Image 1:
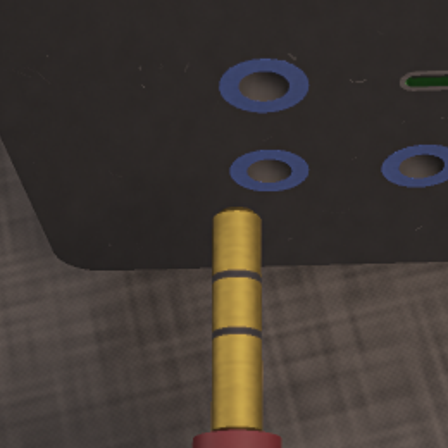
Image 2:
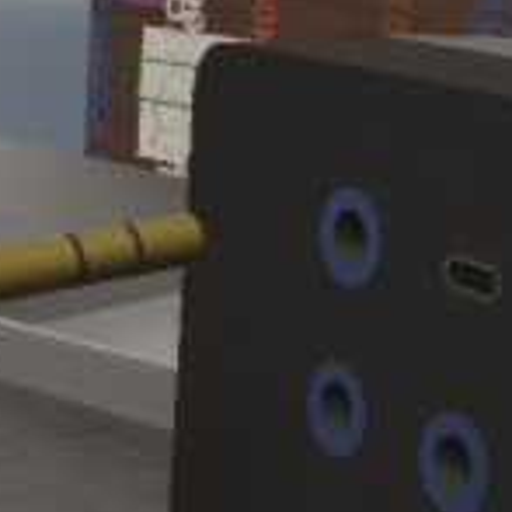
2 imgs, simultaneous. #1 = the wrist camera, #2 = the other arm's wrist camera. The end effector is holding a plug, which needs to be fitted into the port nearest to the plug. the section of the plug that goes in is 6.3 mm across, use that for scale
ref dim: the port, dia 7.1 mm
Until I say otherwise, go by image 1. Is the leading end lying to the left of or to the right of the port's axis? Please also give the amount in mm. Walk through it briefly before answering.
Leading end at [236, 213], port at [263, 86]
Gap along the axis ≈ 20.1 mm
Pushed straight in, it lands at [236, 86]
Its miss has a component of 27.3 px to the left
Scale that way ≈ 7.21 px/mm
Offset = 27.3 / 7.21 = 3.8 mm
So: left, 3.8 mm
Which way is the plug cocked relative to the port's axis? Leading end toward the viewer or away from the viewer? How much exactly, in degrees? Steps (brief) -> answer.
Leading end at [236, 213]
20 mm back along its center line: [237, 360]
If it were straight, that would be at [236, 355]
The difference has a component of 6.4 px away from the viewer
At about 2.99 px/mm, that's 6.4 / 2.99 = 2.1 mm
Its rear end leans asin(2.1 / 20) = 6° that way, so its leading end points toward the viewer
So: toward, 6 degrees
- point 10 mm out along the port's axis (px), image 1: [264, 147]
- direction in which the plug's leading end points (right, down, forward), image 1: [0.00, -0.95, 0.32]
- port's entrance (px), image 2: [349, 237]
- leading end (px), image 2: [196, 238]
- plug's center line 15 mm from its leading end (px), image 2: [85, 258]
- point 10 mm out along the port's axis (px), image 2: [283, 241]
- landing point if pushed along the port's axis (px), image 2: [332, 230]
